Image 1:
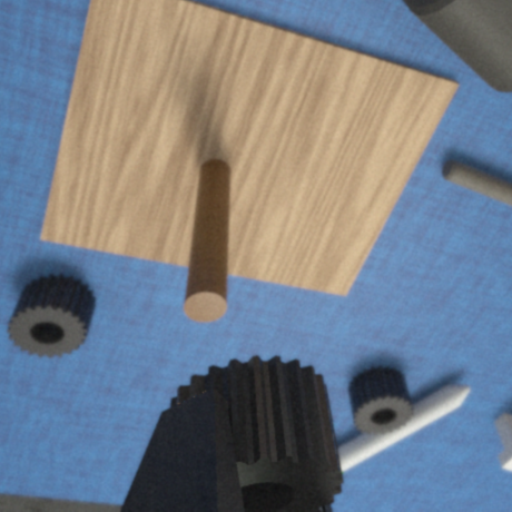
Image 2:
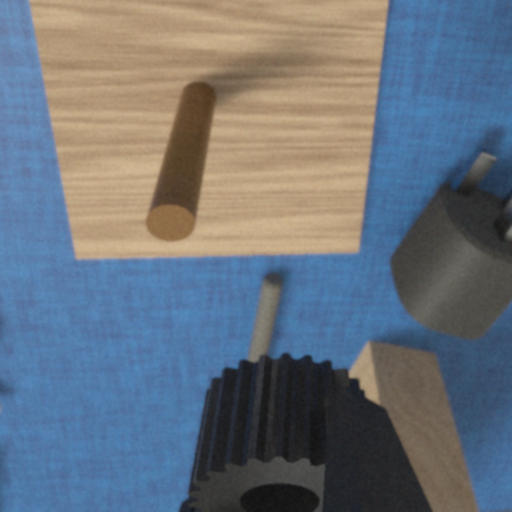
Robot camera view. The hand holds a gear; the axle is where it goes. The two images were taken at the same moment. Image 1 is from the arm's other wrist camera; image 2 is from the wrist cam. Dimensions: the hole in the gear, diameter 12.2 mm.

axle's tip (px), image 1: [205, 307]
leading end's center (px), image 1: [249, 400]
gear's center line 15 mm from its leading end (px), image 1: [256, 498]
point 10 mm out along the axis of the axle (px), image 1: [202, 341]
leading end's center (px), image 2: [286, 399]
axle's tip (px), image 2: [170, 223]
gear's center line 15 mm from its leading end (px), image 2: [279, 499]
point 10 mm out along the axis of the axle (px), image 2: [163, 256]
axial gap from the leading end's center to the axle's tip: 41.0 mm
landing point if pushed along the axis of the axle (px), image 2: [282, 232]
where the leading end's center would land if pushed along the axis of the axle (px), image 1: [248, 237]
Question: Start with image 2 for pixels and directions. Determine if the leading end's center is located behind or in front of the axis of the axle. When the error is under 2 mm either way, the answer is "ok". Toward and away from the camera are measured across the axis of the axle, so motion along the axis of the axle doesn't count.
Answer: ok
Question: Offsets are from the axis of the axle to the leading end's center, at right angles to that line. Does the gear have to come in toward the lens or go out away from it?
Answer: in
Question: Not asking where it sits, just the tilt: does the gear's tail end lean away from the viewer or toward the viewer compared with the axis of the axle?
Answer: away
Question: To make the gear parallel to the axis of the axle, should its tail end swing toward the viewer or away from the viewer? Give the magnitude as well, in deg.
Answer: toward, 5 deg
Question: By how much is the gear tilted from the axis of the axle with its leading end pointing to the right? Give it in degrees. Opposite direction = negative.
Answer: 4
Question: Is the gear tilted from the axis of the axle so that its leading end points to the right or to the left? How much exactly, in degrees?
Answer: right, 4 deg
